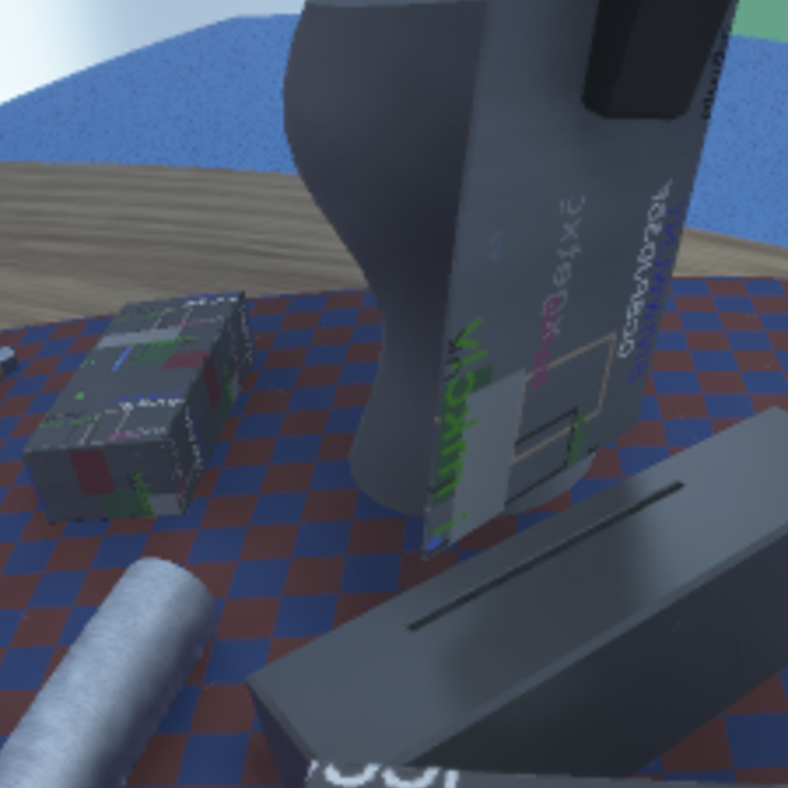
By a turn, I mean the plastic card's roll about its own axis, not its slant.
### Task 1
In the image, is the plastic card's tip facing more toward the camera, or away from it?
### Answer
away
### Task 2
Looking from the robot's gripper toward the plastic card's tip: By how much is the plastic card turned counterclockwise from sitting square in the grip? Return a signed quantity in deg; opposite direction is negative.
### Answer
19.7
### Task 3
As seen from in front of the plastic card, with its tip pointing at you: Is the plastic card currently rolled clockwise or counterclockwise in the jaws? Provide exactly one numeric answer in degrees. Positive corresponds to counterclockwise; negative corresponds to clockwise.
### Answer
-19.7
